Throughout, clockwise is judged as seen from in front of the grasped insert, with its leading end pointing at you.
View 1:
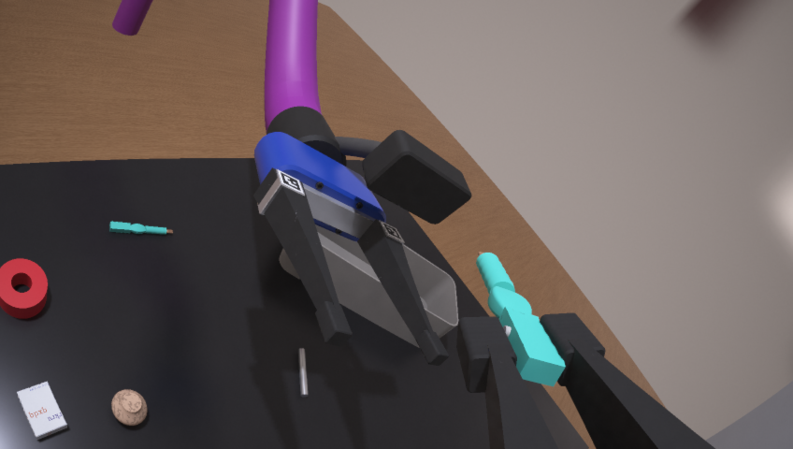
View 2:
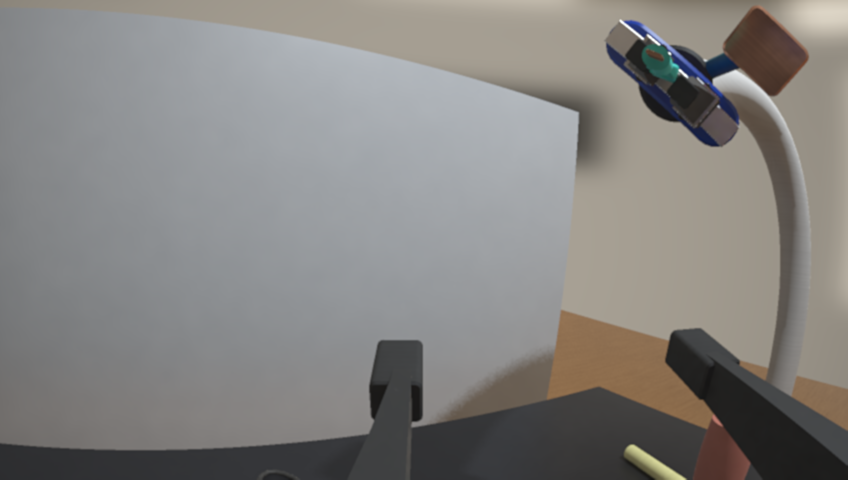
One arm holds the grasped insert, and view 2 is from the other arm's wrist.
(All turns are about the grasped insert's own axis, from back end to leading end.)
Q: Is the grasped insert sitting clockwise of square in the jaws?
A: no
